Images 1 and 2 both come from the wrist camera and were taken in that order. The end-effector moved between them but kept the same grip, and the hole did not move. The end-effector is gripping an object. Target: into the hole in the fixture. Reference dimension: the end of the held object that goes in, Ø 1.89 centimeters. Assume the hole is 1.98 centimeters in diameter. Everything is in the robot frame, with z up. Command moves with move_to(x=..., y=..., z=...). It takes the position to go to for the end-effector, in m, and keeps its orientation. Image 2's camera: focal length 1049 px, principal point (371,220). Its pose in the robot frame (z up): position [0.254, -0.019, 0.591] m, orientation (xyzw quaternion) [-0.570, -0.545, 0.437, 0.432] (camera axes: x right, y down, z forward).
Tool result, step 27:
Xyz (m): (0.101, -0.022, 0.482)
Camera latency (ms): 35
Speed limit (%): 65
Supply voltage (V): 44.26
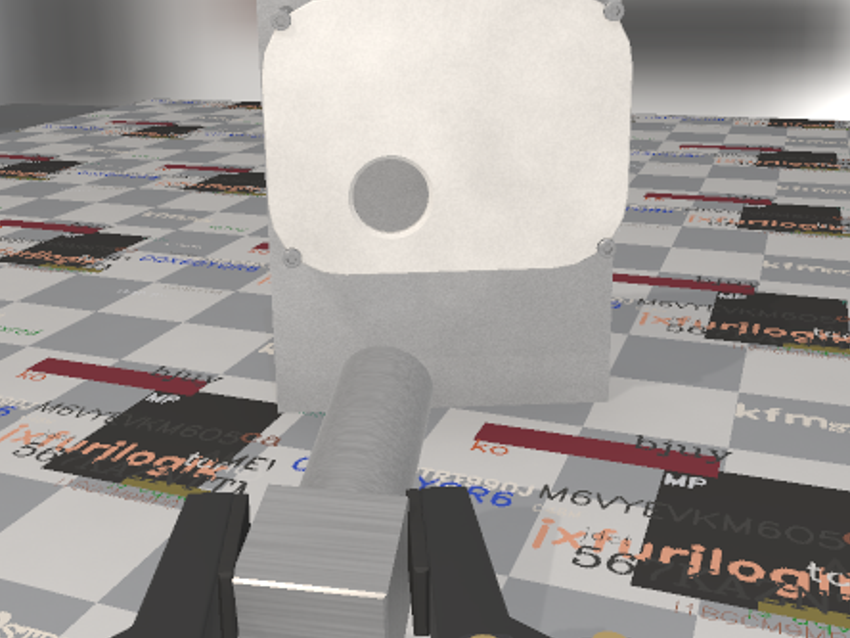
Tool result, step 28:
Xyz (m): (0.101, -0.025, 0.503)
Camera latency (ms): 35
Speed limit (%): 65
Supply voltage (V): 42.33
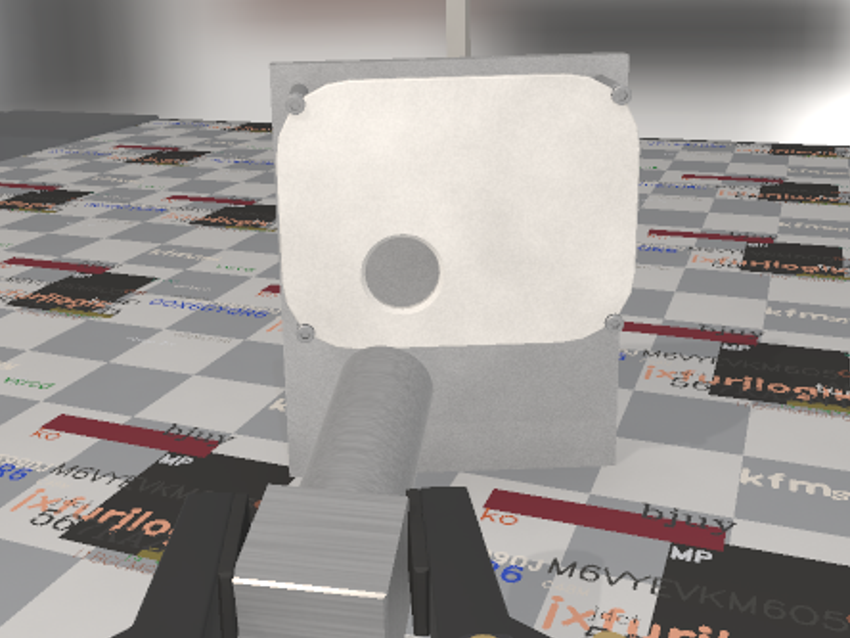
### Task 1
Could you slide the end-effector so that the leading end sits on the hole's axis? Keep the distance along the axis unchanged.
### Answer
move_to(x=0.101, y=-0.018, z=0.504)
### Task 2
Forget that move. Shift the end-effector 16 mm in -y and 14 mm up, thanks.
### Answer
move_to(x=0.101, y=-0.041, z=0.517)
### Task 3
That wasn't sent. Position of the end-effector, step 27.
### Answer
(0.101, -0.022, 0.482)
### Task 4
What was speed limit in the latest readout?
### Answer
65%
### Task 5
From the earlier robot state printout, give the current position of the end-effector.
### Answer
(0.101, -0.025, 0.503)
